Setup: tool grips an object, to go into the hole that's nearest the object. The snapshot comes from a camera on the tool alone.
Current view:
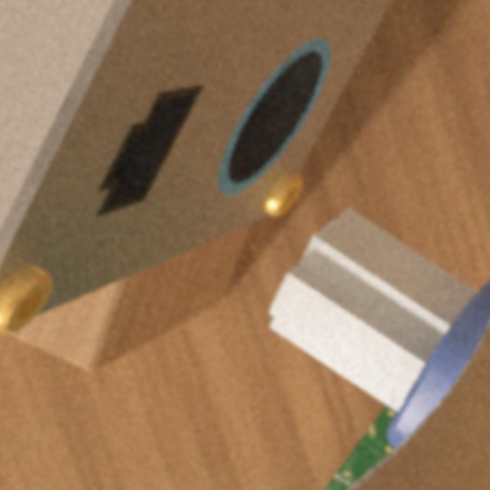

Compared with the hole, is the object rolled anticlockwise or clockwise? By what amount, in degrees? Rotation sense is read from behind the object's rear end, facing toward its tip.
15.6 deg anticlockwise
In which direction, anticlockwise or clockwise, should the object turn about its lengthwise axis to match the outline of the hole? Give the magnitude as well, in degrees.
15.6 deg clockwise
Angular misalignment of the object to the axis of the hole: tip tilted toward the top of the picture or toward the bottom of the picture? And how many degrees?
2.1 deg up
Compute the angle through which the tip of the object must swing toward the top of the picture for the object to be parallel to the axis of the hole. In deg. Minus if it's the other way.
-2.1
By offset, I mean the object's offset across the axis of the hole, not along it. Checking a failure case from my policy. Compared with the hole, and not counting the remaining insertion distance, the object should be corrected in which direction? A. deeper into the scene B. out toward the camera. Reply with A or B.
A
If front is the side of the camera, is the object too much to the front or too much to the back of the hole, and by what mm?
Too much to the front, 5.8 mm.
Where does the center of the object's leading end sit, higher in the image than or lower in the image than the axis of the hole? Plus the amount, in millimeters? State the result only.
1.8 mm lower
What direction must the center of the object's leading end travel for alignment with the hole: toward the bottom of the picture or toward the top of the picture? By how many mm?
1.8 mm up
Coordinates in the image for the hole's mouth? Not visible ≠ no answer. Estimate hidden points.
(151, 149)
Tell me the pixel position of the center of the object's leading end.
(308, 266)
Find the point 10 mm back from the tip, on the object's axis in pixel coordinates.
(397, 325)
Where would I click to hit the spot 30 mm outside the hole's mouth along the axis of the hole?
(412, 307)
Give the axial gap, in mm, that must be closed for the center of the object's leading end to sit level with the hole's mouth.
20.5 mm
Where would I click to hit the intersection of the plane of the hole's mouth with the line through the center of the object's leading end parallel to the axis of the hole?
(121, 152)
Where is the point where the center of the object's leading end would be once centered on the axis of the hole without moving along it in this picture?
(329, 257)
